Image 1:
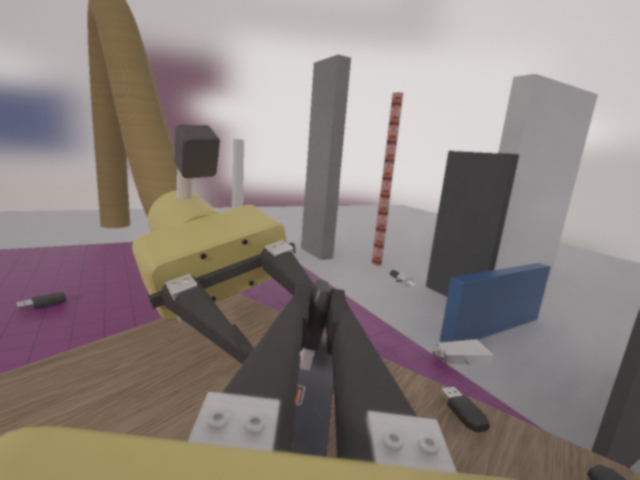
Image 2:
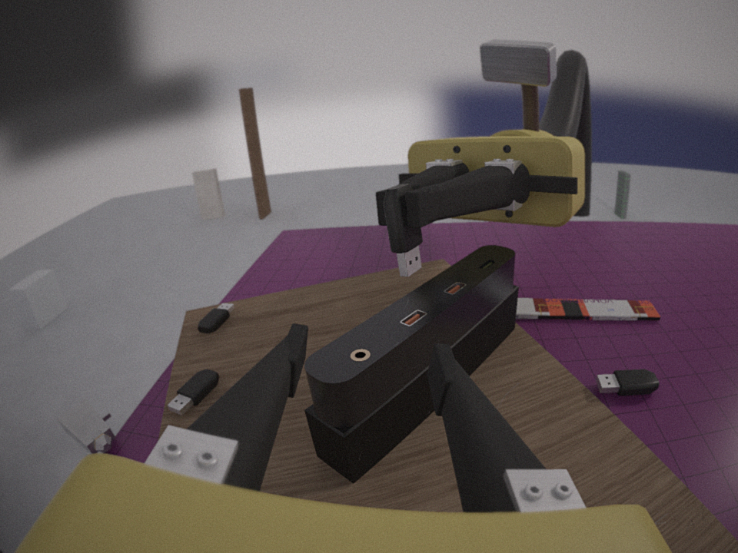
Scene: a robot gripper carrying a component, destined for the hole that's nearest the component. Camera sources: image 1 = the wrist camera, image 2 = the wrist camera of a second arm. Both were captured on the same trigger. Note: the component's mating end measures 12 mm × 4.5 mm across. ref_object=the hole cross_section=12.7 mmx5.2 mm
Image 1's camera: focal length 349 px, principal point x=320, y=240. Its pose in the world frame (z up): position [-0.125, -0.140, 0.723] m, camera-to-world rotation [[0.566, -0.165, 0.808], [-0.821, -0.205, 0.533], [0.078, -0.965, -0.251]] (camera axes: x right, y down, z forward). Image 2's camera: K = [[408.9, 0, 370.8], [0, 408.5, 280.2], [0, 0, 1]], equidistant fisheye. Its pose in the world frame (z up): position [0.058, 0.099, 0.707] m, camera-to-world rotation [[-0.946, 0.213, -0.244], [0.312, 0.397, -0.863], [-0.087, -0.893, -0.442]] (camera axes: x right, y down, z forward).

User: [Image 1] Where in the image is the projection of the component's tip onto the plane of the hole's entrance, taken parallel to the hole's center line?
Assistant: x=302, y=400
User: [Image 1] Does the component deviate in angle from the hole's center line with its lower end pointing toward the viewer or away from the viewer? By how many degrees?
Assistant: Away, 1.5 degrees
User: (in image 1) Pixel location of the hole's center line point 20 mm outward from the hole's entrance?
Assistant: x=299, y=359
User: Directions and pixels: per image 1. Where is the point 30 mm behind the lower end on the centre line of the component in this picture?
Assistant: x=318, y=305
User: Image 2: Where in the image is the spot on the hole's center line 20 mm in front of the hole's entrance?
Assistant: x=412, y=279
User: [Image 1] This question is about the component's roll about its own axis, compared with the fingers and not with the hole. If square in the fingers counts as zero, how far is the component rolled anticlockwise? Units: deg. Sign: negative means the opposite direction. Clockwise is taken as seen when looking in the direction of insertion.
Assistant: 0.0
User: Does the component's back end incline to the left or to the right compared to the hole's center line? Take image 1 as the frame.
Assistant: Right
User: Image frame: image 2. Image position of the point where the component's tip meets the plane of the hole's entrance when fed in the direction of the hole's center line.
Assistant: x=413, y=312
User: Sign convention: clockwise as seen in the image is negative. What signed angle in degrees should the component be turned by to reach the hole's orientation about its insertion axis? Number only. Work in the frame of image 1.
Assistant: -6.5
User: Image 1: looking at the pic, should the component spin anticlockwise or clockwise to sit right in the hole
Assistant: clockwise
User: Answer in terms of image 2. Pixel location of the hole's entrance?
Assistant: x=413, y=317
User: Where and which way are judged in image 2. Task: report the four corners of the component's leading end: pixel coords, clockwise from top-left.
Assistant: x=399, y=276, x=413, y=267, x=421, y=267, x=408, y=277
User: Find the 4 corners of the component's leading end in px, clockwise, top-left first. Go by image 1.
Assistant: x=301, y=353, x=310, y=355, x=309, y=370, x=300, y=369
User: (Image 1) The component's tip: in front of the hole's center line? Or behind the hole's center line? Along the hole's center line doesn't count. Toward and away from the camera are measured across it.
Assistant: In front
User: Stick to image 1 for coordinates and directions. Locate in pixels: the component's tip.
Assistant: x=305, y=361
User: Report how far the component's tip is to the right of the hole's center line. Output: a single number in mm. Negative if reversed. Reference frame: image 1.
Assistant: 3
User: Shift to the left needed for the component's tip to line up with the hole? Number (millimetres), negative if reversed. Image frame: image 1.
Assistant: 3
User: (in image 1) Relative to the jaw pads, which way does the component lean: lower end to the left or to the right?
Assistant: Left
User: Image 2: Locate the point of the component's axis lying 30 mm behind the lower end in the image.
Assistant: x=401, y=208
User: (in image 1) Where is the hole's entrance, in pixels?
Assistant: x=296, y=394
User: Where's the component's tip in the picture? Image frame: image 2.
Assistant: x=411, y=271
